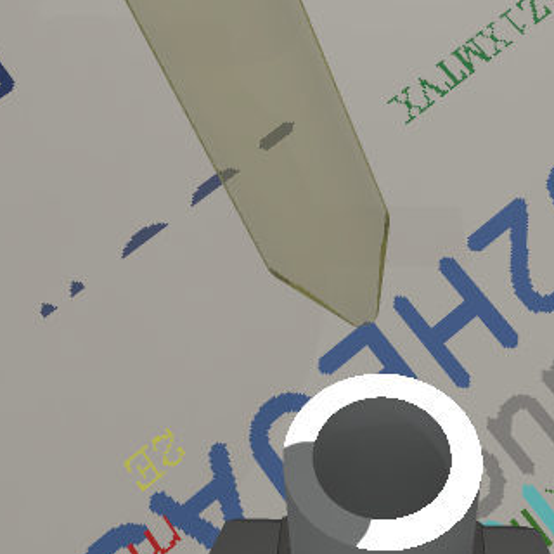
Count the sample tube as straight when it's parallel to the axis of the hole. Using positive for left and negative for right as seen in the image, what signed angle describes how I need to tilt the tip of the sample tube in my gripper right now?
18.0°

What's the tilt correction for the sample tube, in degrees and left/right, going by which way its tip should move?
18.0° left

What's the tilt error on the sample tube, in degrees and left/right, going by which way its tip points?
18.0° right

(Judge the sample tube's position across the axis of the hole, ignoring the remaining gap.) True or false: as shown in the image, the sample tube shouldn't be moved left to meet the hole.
True

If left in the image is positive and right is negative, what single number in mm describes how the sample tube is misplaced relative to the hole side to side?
+1 mm

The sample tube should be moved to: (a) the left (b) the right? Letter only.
b

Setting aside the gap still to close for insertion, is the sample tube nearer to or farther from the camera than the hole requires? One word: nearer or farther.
farther

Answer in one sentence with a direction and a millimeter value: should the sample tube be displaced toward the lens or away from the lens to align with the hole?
It should be displaced 5 mm toward the lens.

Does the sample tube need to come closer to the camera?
Yes.
